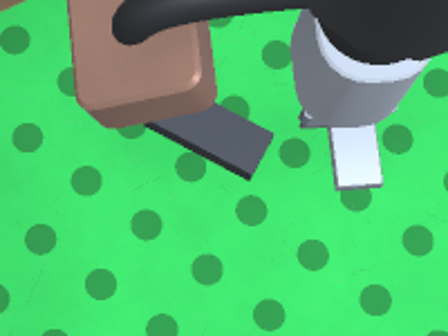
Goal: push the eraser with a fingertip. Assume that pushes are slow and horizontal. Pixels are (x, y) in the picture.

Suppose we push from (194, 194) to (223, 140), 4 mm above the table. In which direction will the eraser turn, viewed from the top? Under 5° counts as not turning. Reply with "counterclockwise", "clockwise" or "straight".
counterclockwise
